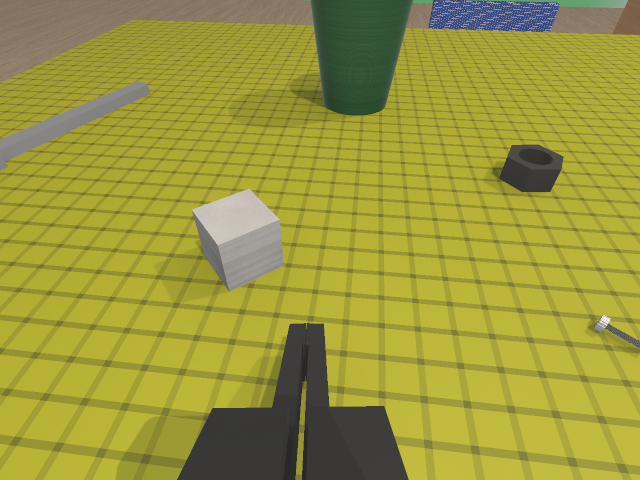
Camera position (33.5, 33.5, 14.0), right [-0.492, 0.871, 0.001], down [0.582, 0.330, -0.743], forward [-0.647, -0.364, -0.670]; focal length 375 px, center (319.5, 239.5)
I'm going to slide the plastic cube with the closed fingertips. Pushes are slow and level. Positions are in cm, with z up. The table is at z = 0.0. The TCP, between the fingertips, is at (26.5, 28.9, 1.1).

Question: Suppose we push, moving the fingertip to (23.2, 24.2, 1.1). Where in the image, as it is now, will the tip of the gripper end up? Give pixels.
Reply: (258, 249)

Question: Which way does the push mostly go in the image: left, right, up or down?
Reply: up

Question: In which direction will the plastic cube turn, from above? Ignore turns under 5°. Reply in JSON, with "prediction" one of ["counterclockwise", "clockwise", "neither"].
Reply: {"prediction": "counterclockwise"}

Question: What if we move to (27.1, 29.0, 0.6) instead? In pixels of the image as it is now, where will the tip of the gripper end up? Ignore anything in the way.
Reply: (300, 360)

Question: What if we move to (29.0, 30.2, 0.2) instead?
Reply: (300, 422)
